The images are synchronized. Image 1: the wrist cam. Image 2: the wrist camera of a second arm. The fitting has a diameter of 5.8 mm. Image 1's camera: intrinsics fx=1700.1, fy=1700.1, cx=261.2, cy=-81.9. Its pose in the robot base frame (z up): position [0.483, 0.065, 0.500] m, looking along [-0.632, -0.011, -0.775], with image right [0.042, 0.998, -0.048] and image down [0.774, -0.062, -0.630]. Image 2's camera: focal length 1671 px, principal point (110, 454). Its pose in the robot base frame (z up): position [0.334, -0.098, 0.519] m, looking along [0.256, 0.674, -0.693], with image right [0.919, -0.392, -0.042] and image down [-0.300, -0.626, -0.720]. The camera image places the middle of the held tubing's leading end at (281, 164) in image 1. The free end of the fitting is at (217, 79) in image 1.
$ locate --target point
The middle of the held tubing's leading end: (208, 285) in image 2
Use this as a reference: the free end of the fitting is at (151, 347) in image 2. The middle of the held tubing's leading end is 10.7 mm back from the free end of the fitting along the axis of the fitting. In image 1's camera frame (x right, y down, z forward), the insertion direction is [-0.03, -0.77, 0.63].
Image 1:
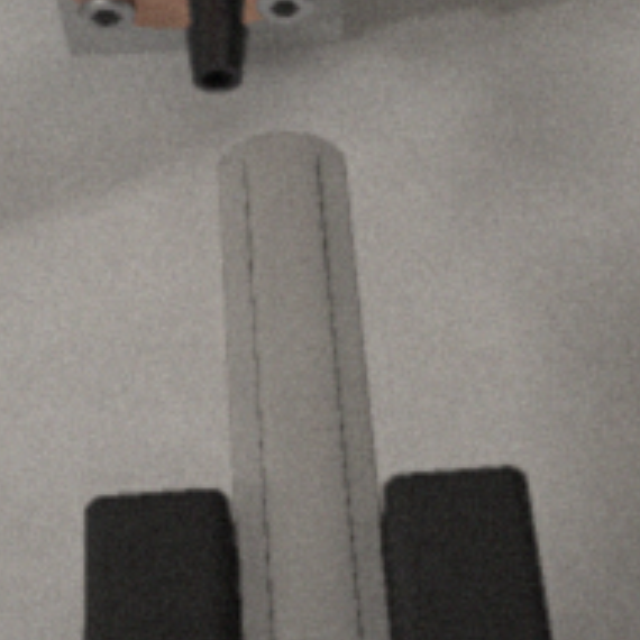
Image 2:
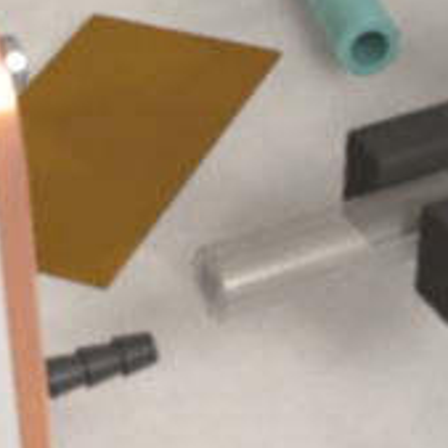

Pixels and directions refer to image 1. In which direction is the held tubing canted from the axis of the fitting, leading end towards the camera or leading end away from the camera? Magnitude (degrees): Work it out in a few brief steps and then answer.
Leading end at (281, 164)
30 mm back along its center line: (308, 528)
If it were straight, that would be at (297, 530)
The difference has a component of 0.9 px towards the camera
At about 4.98 px/mm, that's 0.9 / 4.98 = 0.2 mm
Its tail end leans asin(0.2 / 30) = 0° that way
Final answer: 0°

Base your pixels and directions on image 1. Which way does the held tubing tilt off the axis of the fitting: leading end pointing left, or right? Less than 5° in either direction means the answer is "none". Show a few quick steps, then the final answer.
Leading end at (281, 164)
30 mm back along its center line: (308, 528)
If it were straight, that would be at (297, 530)
The difference has a component of 11.4 px right
At about 14.09 px/mm, that's 11.4 / 14.09 = 0.8 mm
Its tail end leans asin(0.8 / 30) = 2° that way, so its leading end points left
Final answer: none

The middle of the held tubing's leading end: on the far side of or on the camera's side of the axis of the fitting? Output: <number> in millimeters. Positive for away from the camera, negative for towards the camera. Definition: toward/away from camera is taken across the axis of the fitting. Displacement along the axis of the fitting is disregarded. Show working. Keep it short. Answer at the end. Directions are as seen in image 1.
Image 1: leading end at (281, 164), fitting at (217, 79)
Image 2: leading end at (208, 285), fitting at (151, 347)
Let g be the gap along the axis, d the offset away from image 1's camera, and s the offset to the right in image 1
s ≈ 5.2 mm
In image 1 it looks 7.1 mm out along the axis: 0.83 g + 0.56 d - 0.01 s = 7.1
In image 2 it looks 9.7 mm out along the axis: 0.96 g - 0.19 d - 0.22 s = 9.7
Solving: g = 10.7 mm, d = -3.1 mm
Final answer: -3.1
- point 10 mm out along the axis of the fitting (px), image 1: (219, 178)
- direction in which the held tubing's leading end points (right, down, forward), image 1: [-0.06, -0.77, 0.64]
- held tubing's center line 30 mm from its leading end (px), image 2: (400, 224)
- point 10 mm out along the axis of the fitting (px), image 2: (220, 326)
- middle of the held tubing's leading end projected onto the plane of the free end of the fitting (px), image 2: (135, 307)
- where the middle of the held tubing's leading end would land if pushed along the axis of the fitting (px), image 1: (276, 56)

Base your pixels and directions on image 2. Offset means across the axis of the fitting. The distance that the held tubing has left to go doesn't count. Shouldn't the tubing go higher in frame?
No

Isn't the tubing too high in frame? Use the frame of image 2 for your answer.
Yes
